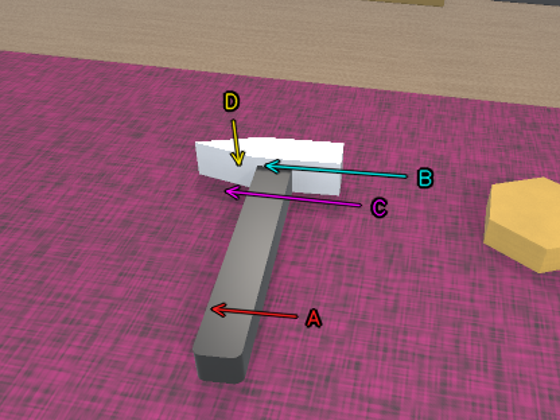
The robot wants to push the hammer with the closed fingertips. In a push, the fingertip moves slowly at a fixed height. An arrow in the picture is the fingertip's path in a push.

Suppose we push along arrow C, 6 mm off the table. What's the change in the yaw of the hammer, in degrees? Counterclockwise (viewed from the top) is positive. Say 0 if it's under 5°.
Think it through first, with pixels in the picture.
The push goes from (359, 205) to (227, 191).
In the picture, it goes mostly left.
The center of mass is at (280, 172). Projected to the push's height, it's at (280, 180).
The push's line passes below the center of mass.
Pushing left, below the center of mass, turns it clockwise.
Answer: -54
